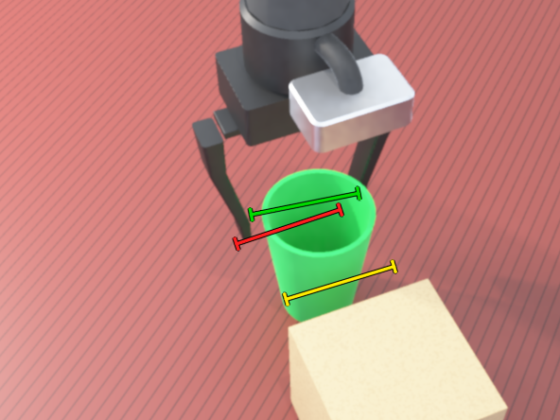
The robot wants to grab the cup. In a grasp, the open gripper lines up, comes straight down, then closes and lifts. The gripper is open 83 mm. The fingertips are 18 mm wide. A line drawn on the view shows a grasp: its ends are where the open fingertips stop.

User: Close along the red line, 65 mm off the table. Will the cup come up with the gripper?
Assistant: No.
